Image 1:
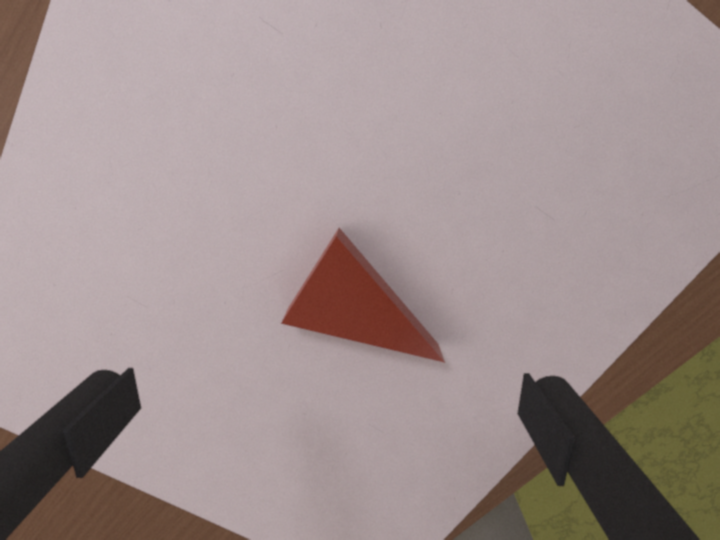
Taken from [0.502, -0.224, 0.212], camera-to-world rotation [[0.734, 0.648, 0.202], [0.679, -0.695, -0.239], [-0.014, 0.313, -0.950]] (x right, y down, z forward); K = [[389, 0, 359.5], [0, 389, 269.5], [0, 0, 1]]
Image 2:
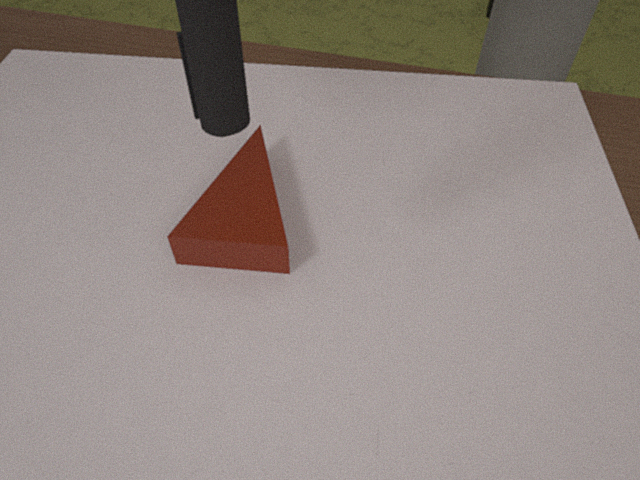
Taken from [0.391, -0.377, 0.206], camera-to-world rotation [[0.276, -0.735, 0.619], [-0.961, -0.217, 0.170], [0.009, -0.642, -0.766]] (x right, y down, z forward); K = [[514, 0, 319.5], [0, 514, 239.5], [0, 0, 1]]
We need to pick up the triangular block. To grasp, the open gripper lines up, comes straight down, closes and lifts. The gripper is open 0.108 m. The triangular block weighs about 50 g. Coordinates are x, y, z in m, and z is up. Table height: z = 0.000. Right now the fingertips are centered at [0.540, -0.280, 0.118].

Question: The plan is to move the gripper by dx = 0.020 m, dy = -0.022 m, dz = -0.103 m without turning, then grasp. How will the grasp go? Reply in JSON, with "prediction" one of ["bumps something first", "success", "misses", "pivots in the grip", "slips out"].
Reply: {"prediction": "success"}
